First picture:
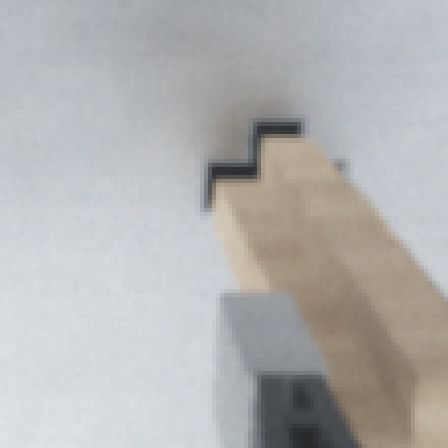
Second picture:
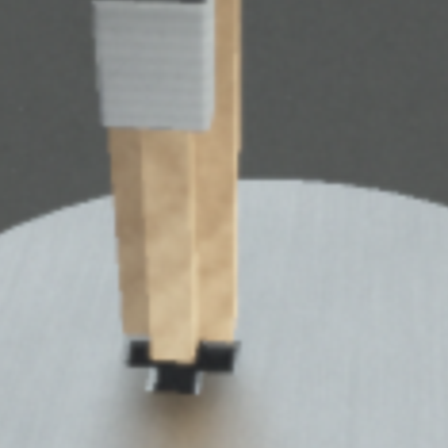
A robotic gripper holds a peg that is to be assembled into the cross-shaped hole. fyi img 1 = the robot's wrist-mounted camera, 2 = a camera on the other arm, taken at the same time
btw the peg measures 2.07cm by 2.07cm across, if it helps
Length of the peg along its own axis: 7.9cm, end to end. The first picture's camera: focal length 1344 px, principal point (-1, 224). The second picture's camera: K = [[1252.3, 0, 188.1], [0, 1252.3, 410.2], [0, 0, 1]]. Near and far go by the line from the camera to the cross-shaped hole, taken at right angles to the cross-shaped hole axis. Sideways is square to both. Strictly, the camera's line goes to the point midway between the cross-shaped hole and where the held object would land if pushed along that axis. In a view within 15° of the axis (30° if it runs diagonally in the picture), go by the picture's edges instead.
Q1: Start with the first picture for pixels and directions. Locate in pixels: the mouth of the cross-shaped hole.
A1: (274, 189)
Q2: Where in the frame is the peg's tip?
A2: (282, 203)
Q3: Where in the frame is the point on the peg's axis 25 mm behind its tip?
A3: (320, 265)
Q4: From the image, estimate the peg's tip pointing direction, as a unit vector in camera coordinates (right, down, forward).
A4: [-0.01, -0.35, 0.94]
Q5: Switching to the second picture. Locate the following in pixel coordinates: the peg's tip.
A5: (180, 327)
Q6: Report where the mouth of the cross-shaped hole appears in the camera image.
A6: (180, 353)
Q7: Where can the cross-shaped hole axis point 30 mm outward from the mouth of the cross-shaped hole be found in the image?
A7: (176, 223)
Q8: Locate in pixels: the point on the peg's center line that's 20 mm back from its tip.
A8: (177, 239)
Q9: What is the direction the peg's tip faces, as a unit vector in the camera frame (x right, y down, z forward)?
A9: [0.02, 0.73, 0.68]
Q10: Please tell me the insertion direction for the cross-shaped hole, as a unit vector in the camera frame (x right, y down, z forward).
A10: [0.02, 0.73, 0.68]
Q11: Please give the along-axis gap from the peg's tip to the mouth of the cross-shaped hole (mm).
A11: 6.5
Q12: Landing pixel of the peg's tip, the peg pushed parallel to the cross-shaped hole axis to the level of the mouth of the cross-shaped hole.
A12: (180, 353)
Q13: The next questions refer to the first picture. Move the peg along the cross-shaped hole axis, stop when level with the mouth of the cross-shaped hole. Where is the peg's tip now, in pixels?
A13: (274, 189)
